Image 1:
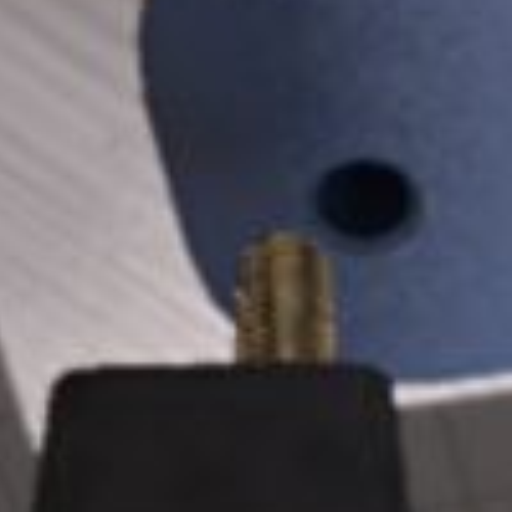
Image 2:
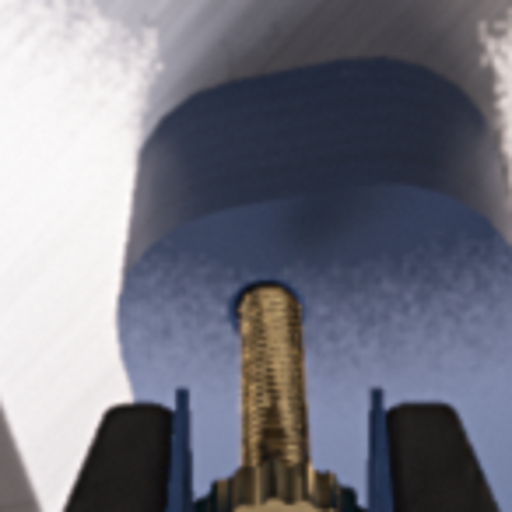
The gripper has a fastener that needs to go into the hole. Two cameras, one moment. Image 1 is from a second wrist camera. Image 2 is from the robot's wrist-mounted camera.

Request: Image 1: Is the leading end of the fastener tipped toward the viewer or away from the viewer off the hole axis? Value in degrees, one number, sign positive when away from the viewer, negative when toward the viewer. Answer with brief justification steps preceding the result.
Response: If it were straight, the fastener would be seen about 36° from end-on
It's seen about 35° from end-on
Its tail end leans 36 - 35 = 1° toward the viewer, so its leading end points away from the viewer
So: 1
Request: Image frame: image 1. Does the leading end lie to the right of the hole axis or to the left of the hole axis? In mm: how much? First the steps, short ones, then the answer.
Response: Leading end at (283, 267), hole at (364, 206)
Gap along the axis ≈ 6.2 mm
Pushed straight in, it lands at (285, 200)
Its miss has a component of 79.2 px to the left
Scale that way ≈ 18.22 px/mm
Offset = 79.2 / 18.22 = 4.3 mm
So: 4.3 mm left
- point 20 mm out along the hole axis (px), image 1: (368, 441)
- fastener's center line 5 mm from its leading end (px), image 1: (282, 322)
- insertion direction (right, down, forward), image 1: [0.06, -0.59, 0.81]
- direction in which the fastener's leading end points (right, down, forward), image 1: [0.06, -0.57, 0.82]
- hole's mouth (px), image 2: (266, 311)
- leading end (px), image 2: (270, 311)
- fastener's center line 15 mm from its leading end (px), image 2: (275, 432)
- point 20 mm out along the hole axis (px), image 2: (265, 468)
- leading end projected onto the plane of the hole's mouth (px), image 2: (270, 267)
